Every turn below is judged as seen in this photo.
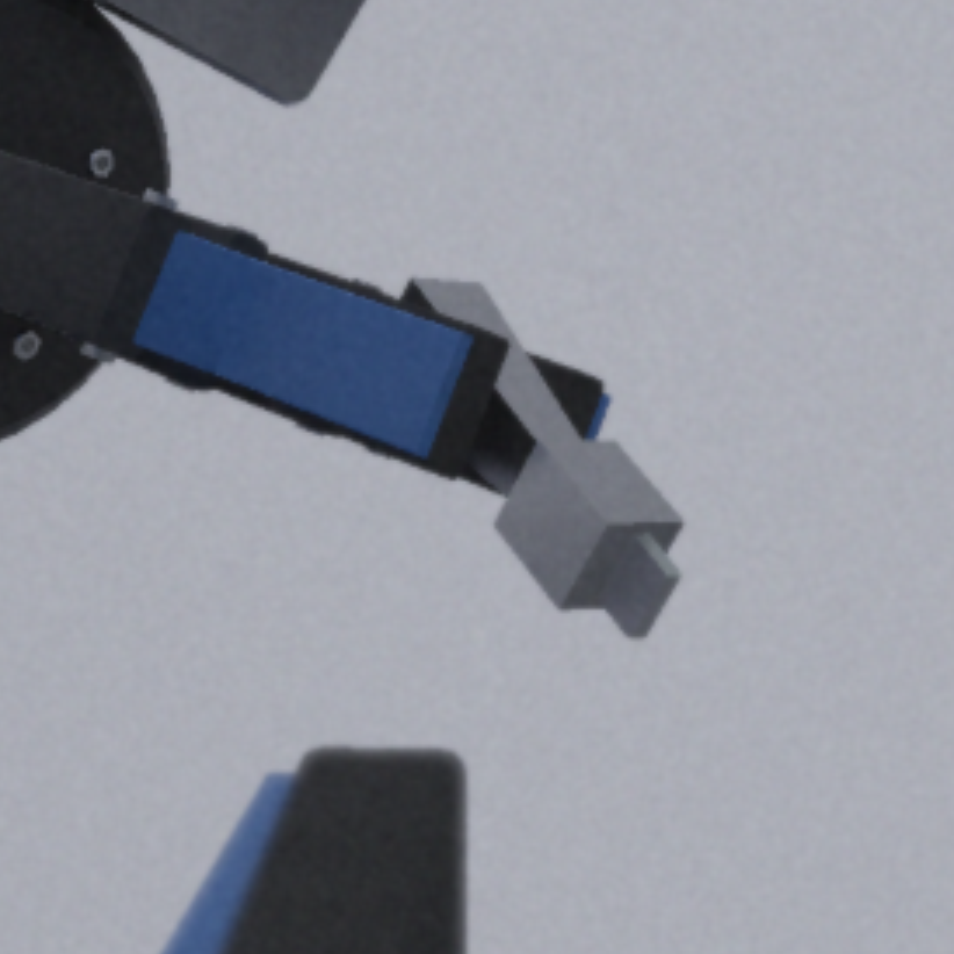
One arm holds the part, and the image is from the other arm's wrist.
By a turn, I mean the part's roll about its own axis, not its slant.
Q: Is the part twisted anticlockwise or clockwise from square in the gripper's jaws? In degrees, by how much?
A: anticlockwise, 16°
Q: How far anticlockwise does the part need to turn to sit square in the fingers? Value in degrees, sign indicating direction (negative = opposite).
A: -16
